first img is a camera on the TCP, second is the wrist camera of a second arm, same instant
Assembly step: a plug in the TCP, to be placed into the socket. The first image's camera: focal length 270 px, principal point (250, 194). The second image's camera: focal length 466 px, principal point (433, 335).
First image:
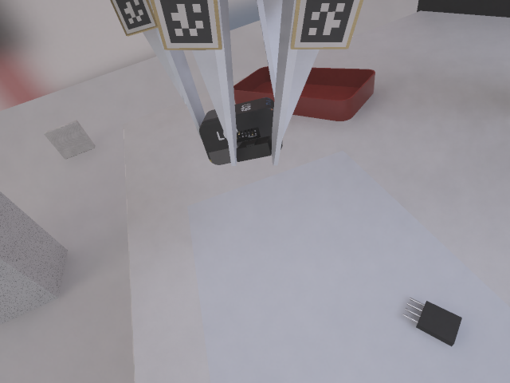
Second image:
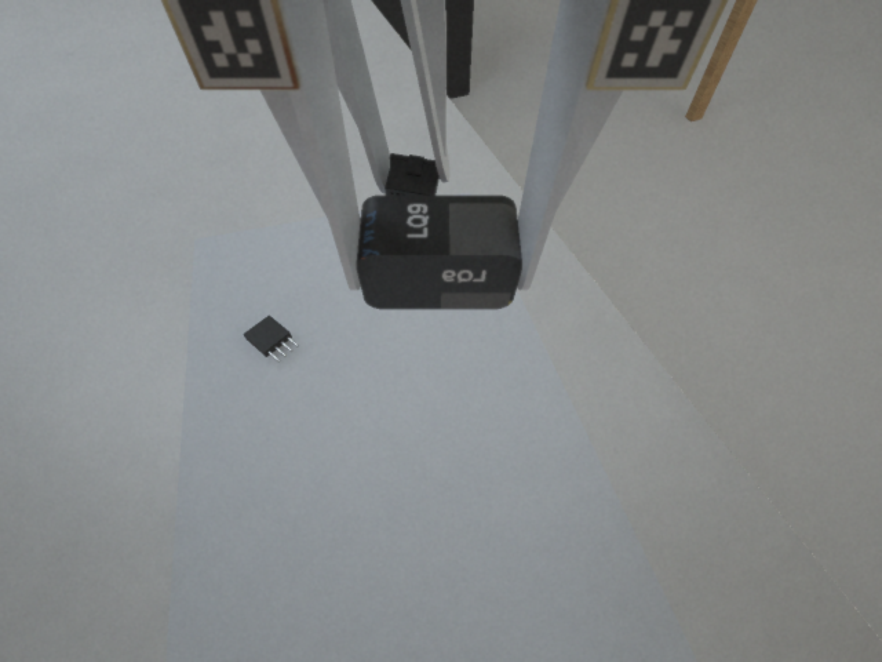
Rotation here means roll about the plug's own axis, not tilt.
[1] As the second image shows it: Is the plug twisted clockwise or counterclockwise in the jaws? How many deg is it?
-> clockwise, 15.6°

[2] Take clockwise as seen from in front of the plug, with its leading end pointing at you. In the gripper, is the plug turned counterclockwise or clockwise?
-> clockwise

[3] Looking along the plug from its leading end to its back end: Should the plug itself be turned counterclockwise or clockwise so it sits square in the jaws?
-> counterclockwise
